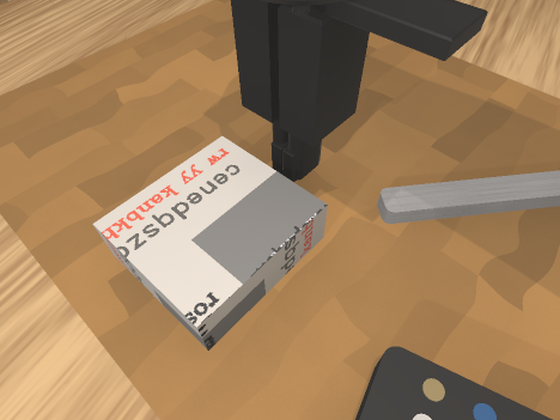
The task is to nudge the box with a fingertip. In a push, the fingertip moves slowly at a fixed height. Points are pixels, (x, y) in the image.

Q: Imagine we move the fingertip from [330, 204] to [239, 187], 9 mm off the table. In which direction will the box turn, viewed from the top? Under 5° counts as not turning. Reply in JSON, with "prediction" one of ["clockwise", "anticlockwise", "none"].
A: {"prediction": "anticlockwise"}
